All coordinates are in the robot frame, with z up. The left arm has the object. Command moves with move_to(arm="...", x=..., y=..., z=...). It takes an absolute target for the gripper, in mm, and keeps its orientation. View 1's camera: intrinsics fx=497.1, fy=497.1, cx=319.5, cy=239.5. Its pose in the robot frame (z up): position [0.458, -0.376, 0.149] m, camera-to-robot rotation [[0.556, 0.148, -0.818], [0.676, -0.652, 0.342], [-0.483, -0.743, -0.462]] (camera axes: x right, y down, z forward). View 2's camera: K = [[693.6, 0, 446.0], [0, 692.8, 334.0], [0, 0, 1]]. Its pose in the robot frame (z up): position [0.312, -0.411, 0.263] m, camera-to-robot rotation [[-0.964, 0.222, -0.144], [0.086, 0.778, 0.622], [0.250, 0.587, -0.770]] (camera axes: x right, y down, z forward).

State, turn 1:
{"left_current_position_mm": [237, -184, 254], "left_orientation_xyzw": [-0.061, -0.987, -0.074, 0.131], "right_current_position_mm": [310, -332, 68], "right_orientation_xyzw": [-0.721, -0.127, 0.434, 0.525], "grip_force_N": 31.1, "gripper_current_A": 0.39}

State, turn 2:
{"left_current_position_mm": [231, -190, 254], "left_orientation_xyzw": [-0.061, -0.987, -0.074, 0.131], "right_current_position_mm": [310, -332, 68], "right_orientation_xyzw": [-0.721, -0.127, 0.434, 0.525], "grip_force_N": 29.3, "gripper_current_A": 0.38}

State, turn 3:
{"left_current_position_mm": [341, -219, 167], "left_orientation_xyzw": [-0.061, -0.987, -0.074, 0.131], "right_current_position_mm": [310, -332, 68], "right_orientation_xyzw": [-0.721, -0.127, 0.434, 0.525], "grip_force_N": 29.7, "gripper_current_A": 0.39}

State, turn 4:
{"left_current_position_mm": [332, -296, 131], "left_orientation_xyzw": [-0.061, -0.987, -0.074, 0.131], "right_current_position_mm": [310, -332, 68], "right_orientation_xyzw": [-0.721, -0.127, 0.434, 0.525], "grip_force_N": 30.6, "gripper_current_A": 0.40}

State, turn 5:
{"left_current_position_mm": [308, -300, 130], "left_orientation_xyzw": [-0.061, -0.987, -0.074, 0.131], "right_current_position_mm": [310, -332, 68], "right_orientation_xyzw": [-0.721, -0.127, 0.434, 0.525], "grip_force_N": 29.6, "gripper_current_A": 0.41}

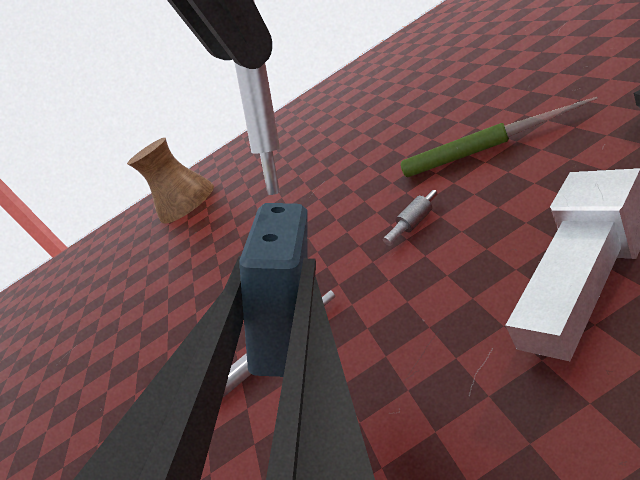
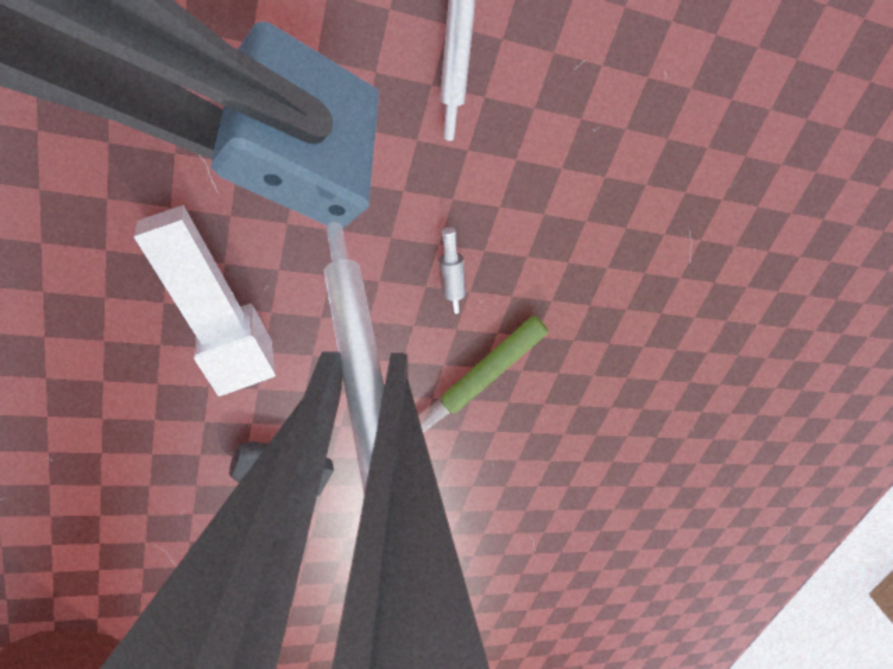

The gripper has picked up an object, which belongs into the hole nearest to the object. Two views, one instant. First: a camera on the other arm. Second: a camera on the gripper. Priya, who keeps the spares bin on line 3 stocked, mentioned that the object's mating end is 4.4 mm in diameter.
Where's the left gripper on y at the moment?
-300 mm
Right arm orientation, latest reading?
[-0.721, -0.127, 0.434, 0.525]
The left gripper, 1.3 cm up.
move_to(arm="left", x=308, y=-300, z=143)
